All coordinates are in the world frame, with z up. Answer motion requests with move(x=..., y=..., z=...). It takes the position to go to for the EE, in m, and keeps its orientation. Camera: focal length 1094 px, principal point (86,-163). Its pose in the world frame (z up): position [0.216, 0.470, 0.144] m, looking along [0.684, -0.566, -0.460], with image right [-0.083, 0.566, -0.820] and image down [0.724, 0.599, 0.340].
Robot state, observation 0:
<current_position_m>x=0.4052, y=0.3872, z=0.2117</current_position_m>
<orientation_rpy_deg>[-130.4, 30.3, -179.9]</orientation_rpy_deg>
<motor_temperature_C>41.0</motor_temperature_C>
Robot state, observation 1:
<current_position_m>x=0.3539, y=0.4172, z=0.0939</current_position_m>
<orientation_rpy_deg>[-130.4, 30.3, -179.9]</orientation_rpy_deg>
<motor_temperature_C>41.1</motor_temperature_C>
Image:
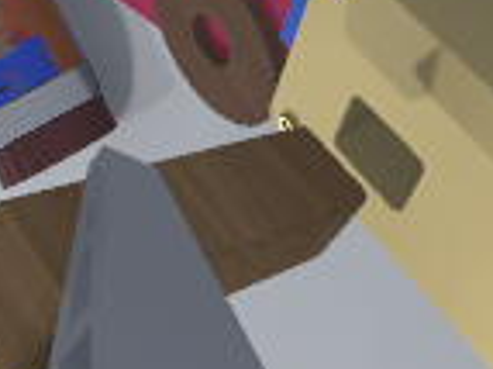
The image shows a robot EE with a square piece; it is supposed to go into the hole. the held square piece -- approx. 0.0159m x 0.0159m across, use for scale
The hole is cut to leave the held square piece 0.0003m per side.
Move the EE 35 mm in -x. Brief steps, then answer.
Now at x=0.3539, y=0.4172, z=0.0939
Move by x=-0.0350, y=0.0000, z=0.0000
x: 0.3539 - 0.0350 = 0.3189
y: 0.4172 + 0.0000 = 0.4172
z: 0.0939 + 0.0000 = 0.0939
Final answer: move(x=0.3189, y=0.4172, z=0.0939)
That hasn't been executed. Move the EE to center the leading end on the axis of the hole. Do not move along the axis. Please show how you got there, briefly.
Now at x=0.3539, y=0.4172, z=0.0939
Move by x=0.0010, y=0.0009, z=0.0000
x: 0.3539 + 0.0010 = 0.3549
y: 0.4172 + 0.0009 = 0.4181
z: 0.0939 + 0.0000 = 0.0939
Final answer: move(x=0.3549, y=0.4181, z=0.0939)
